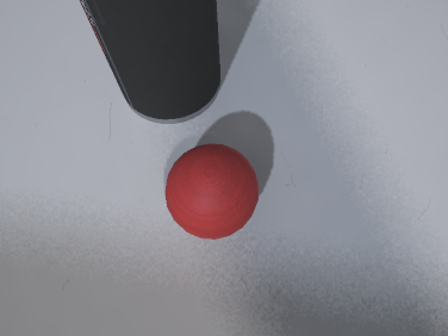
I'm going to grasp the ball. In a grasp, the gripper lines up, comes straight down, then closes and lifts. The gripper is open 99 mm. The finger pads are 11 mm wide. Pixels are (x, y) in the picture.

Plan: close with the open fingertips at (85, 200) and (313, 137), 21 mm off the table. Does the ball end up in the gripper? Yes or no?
Yes
